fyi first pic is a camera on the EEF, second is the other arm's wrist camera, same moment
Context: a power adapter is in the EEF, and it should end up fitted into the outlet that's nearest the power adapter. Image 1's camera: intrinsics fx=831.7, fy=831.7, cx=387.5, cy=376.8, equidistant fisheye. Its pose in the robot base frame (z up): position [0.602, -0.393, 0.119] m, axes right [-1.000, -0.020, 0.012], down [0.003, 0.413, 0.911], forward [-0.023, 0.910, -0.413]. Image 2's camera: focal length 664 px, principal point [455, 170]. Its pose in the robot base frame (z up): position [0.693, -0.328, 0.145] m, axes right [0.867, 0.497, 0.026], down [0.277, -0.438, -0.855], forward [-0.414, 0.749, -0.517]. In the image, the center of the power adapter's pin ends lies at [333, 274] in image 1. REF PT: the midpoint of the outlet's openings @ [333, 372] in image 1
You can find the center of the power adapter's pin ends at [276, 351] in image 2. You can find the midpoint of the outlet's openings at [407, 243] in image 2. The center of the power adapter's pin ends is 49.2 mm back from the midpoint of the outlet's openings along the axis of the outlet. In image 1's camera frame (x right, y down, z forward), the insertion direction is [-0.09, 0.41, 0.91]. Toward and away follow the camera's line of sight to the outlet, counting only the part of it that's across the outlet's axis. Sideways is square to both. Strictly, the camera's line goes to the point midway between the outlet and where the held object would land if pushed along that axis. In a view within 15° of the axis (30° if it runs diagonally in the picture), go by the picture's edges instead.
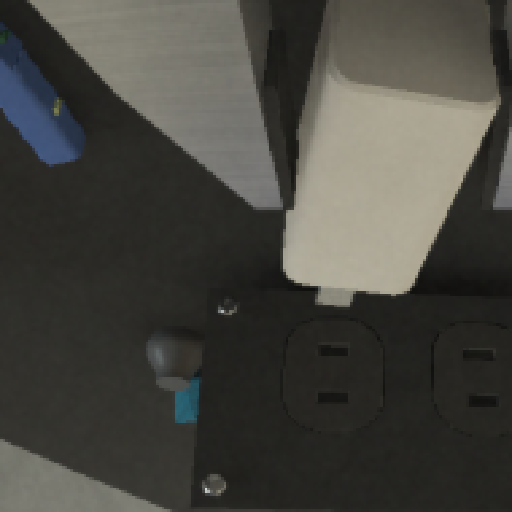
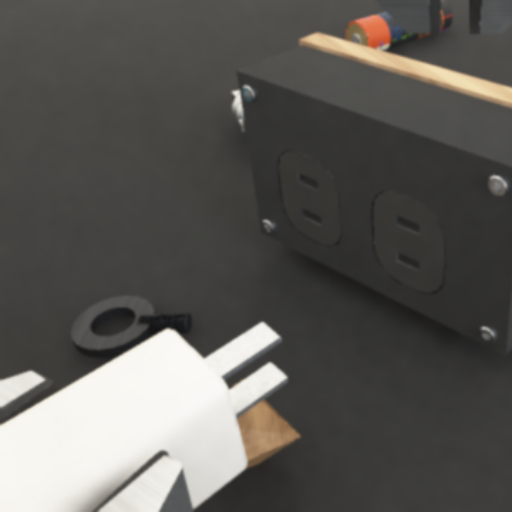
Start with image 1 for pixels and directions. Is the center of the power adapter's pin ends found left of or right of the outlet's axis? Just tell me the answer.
left
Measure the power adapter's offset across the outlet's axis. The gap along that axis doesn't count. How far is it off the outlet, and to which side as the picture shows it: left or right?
1.5 mm to the left
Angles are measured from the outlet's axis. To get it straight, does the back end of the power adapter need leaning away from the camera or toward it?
Toward the camera
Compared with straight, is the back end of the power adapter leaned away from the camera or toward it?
Away from the camera
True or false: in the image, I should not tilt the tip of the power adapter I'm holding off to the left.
True
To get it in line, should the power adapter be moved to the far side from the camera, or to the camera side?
To the far side from the camera, 1.8 mm.
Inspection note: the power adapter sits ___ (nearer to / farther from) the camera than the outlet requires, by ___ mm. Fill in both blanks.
Nearer to, 1.8 mm
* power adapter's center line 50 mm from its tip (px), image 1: [393, 92]
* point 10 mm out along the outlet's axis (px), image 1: [334, 355]
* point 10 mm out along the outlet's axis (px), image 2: [384, 262]
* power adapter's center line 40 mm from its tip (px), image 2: [92, 476]
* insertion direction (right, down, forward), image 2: [0.56, -0.42, 0.72]
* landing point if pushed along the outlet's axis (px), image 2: [412, 240]
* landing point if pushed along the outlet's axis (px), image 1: [327, 378]
